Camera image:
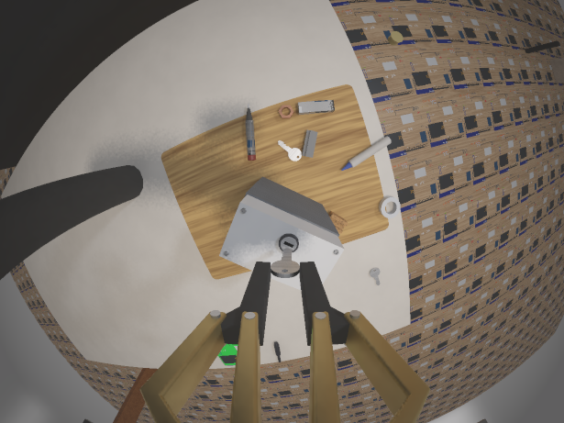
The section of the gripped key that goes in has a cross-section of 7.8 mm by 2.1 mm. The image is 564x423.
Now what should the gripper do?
Roll the gripped key 25 degrees clockwise, as seen from its tail end. Move the gripped key 1.2 mm right. Then slide it straight in.
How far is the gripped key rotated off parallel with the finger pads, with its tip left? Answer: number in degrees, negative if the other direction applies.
-3
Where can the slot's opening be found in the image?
(288, 244)
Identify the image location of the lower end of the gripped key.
(287, 249)
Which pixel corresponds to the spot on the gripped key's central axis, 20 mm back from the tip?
(286, 260)
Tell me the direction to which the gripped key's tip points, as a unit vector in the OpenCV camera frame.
[0.05, -0.28, 0.96]
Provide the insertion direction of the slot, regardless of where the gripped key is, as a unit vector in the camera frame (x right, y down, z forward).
[0.02, -0.29, 0.96]
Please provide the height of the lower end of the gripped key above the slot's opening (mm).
10.1
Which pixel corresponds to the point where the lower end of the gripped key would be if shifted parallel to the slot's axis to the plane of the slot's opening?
(287, 244)
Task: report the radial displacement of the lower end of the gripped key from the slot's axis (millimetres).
1.2
